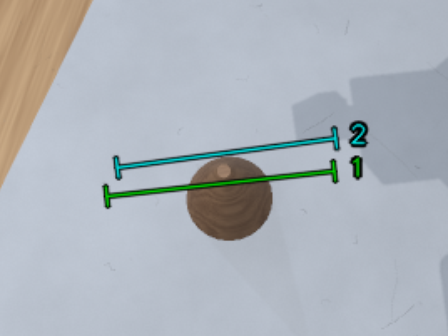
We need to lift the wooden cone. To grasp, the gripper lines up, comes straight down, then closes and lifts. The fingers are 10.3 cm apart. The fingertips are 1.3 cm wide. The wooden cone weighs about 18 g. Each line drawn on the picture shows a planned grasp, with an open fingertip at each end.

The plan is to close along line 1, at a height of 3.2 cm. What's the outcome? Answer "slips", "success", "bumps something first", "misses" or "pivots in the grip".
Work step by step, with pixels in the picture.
Open fingertips: [106, 196] and [334, 171]
Way in: clear.
The fingers overlap it by 2.0 cm from their tips.
Width at the pads: 1.9 cm
Once gripped, the pads press on it about 20° from head-on.
Weight: about 18 g
Center of mass: [228, 191], 0.0 cm horizontally from the middle of where it's gripped
The pads can hold that.
Answer: success
